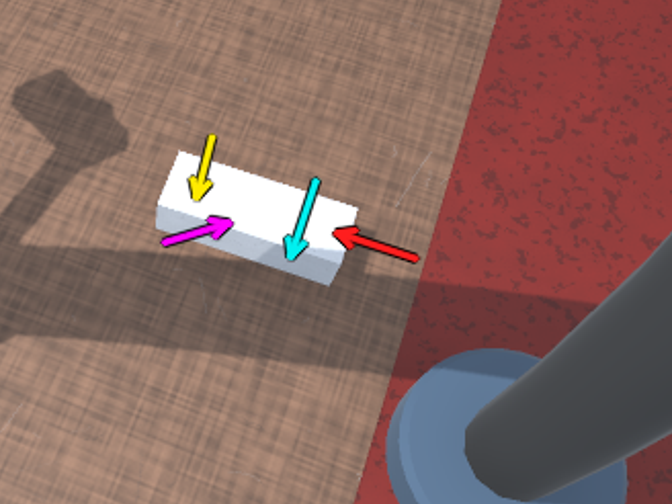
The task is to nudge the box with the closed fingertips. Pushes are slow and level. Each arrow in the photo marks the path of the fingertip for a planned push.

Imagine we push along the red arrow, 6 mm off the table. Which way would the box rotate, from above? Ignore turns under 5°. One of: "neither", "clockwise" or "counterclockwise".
neither
